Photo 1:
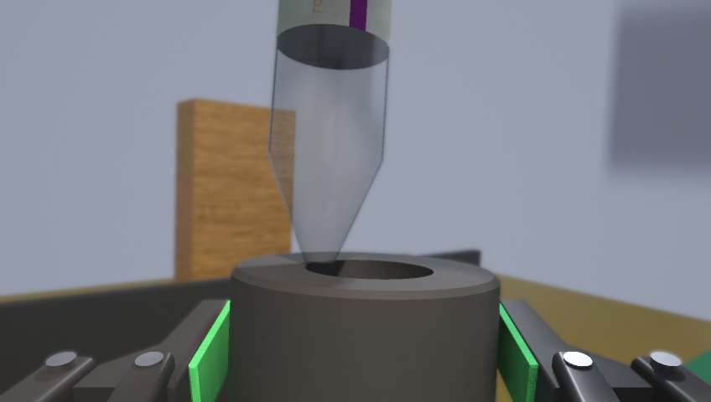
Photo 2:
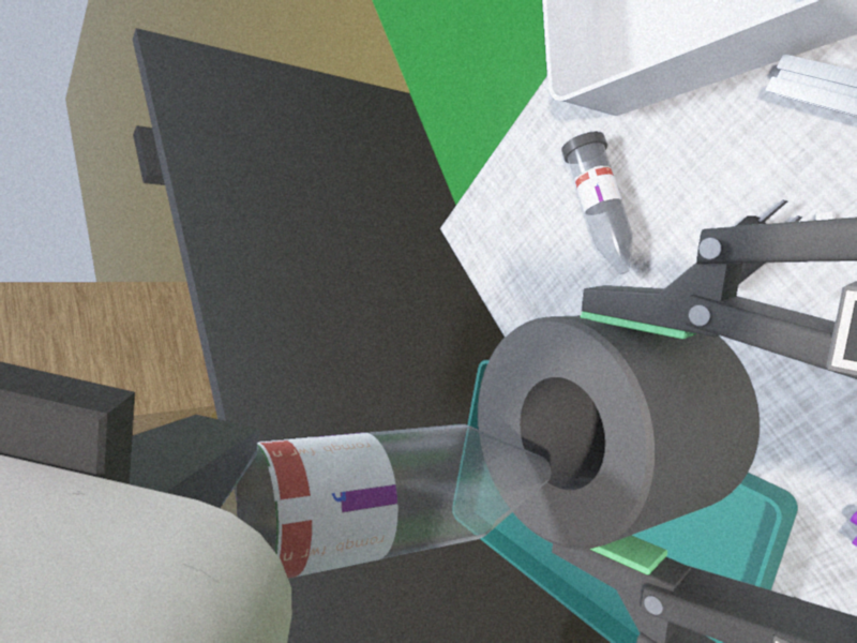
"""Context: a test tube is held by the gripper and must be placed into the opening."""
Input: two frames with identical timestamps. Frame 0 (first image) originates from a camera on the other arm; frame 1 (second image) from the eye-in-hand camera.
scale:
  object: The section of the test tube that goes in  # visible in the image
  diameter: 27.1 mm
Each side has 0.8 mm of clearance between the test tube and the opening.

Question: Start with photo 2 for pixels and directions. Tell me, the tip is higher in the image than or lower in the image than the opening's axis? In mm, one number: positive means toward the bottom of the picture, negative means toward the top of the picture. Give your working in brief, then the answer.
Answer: Tip at (542, 469), opening at (559, 433)
Gap along the axis ≈ 0.5 mm
Pushed straight in, it lands at (543, 469)
Its miss has a component of 32.1 px toward the bottom of the picture
Scale that way ≈ 3.98 px/mm
Offset = 32.1 / 3.98 = 8.1 mm
Final answer: 8.1
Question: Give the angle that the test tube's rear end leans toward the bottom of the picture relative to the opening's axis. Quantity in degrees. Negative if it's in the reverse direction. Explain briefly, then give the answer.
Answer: Tip at (542, 469)
50 mm back along its center line: (370, 494)
If it were straight, that would be at (380, 508)
The difference has a component of 15.7 px toward the top of the picture
At about 4.73 px/mm, that's 15.7 / 4.73 = 3.3 mm
Its rear end leans asin(3.3 / 50) = 4° that way, so its tip points toward the bottom of the picture
Final answer: -4
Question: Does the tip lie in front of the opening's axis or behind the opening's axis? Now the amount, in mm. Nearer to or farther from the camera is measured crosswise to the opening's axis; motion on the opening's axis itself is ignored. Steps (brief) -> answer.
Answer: Photo 2: tip at (542, 469), opening at (559, 433)
Photo 1: tip at (319, 262), opening at (369, 268)
Let g be the gap along the axis, d the offset away from photo 2's camera, and s the offset downward in photo 2
s ≈ 8.0 mm
In photo 2 it looks 6.6 mm out along the axis: 0.68 g + 0.73 d - 0.03 s = 6.6
In photo 1 it looks 1.0 mm out along the axis: 0.99 g + 0.12 d - 0.08 s = 1.0
Solving: g = 0.6 mm, d = 8.8 mm
Final answer: 8.8 mm behind
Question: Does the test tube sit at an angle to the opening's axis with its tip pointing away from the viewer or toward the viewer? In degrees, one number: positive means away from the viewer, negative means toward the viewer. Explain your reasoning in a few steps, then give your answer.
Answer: If it were straight, the test tube would be seen about 45° from end-on
It's seen about 50° from end-on
Its rear end leans 50 - 45 = 5° away from the viewer, so its tip points toward the viewer
Final answer: -5
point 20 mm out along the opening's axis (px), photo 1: (372, 178)
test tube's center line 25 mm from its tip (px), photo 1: (326, 155)
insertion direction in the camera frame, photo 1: [-0.04, 1.00, 0.01]
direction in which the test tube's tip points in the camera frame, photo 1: [-0.06, 0.99, -0.08]
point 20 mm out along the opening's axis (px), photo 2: (502, 444)
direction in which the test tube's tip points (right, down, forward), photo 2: [0.85, 0.01, 0.52]
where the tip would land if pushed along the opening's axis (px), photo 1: (319, 264)
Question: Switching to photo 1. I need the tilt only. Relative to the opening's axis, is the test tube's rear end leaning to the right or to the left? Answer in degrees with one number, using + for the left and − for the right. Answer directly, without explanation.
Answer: -1
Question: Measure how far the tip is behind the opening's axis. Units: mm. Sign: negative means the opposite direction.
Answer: 4.1
